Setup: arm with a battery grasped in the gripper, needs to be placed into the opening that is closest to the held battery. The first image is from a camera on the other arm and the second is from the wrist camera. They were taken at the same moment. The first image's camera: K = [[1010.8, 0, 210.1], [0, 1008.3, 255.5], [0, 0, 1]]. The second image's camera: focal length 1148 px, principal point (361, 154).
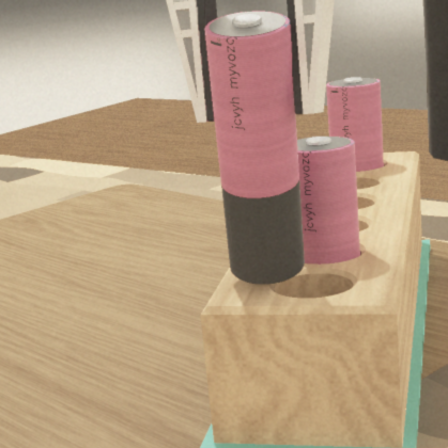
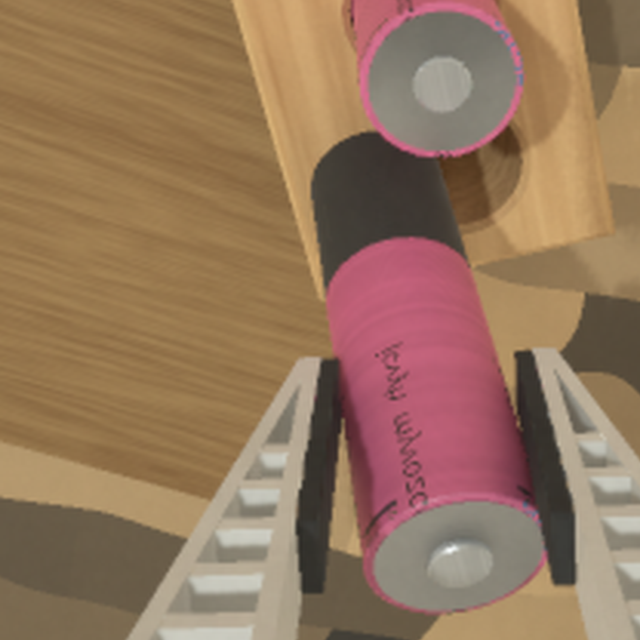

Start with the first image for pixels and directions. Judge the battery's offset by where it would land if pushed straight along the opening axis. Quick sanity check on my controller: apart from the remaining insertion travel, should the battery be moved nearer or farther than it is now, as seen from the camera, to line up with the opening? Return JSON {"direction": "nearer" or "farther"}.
{"direction": "nearer"}

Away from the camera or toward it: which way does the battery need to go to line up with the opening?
toward

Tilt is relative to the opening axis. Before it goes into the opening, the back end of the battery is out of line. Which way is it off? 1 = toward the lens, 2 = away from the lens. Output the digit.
1

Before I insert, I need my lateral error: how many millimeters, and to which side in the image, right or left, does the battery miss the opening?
12.4 mm, left
